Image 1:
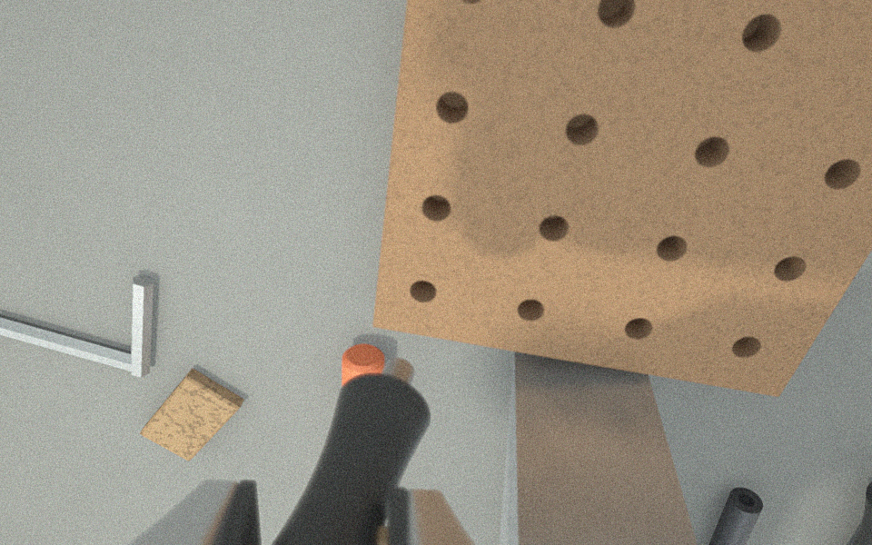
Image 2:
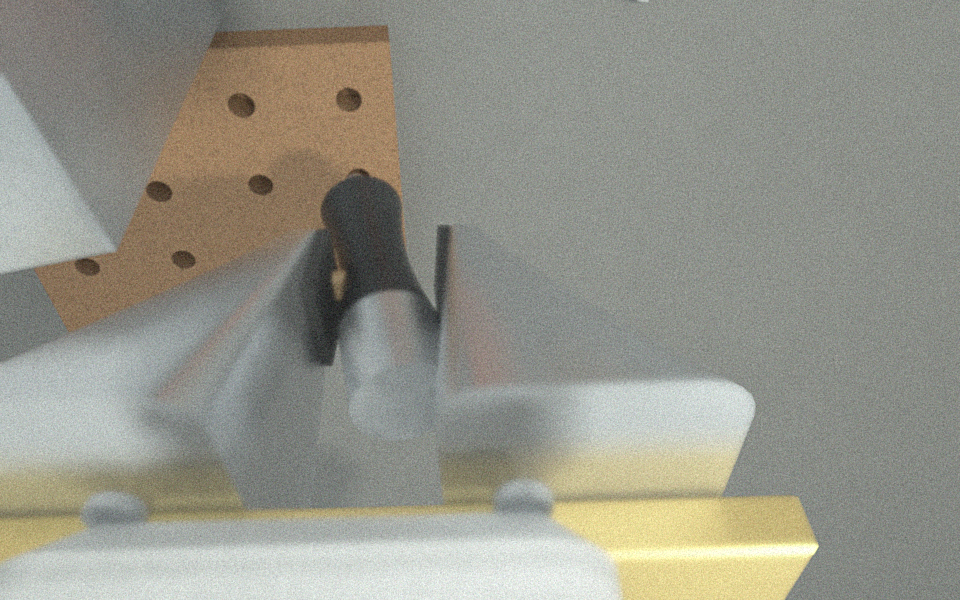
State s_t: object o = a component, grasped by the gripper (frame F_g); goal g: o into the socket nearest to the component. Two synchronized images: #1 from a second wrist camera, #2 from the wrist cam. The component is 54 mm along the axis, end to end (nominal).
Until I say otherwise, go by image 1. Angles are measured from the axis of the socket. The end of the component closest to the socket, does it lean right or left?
It leans right.
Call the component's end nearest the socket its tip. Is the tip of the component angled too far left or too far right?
Too far right
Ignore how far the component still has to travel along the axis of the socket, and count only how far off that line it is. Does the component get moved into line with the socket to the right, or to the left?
right
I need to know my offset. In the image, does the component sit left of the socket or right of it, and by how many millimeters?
Left of it, 1.2 mm
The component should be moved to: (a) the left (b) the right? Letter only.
b
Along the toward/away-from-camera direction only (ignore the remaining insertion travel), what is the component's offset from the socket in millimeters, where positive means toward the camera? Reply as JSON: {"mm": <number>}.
{"mm": 3.9}
